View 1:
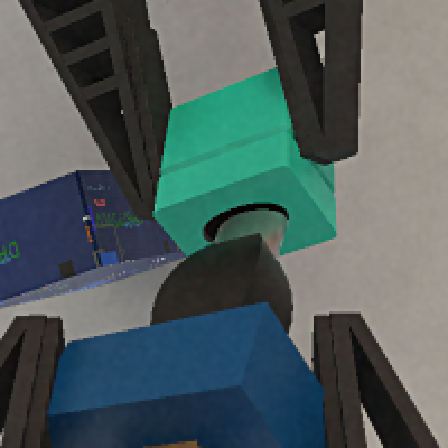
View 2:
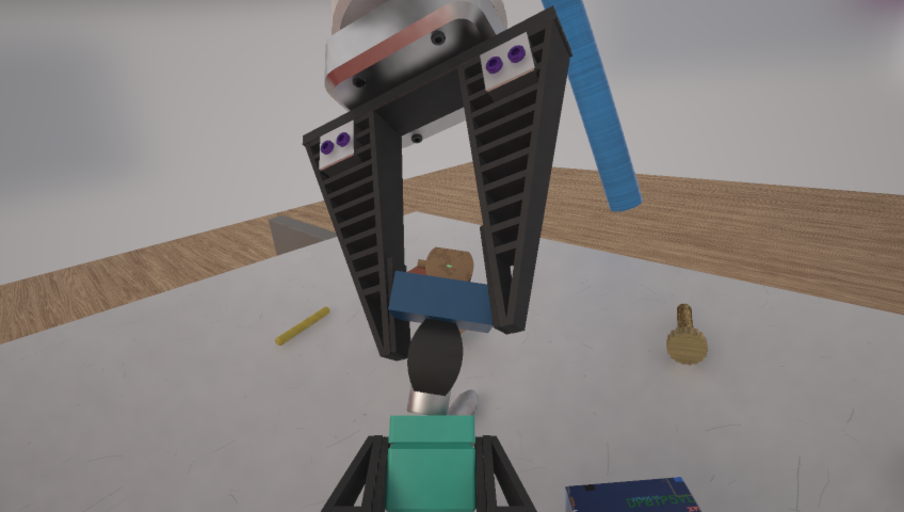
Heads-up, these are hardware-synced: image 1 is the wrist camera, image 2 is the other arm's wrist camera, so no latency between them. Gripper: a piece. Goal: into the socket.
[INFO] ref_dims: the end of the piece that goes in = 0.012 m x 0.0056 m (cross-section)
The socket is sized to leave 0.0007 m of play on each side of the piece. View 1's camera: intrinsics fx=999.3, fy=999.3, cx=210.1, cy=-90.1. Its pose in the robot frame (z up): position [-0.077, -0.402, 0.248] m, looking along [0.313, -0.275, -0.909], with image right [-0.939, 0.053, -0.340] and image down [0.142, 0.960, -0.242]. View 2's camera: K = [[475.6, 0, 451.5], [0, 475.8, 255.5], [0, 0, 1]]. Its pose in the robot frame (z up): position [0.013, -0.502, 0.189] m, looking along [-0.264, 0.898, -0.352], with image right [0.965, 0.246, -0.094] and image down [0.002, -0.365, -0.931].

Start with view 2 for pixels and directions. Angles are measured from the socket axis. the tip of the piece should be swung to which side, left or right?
right
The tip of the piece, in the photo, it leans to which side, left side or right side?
left
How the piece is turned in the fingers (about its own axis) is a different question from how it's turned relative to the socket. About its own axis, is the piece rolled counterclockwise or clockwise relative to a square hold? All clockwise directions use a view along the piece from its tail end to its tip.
Counterclockwise
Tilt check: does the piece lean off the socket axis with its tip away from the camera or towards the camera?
Away
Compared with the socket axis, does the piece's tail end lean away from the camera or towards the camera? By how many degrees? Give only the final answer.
Towards, 11 deg
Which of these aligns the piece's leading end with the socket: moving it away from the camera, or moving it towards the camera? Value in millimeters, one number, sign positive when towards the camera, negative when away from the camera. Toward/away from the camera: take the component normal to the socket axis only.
-0.5
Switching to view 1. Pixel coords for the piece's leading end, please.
(253, 225)
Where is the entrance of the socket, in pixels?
(244, 224)
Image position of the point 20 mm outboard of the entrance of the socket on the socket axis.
(237, 343)
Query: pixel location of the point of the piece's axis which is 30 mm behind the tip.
(191, 396)
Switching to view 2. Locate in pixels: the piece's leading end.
(426, 414)
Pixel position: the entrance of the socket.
(433, 419)
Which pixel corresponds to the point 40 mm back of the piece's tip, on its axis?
(447, 280)
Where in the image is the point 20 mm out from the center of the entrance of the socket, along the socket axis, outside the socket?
(434, 351)
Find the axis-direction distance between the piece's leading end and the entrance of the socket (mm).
1.3 mm
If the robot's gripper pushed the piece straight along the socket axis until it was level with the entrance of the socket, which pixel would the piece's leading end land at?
(426, 419)
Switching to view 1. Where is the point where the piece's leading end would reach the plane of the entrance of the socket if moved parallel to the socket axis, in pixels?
(254, 218)
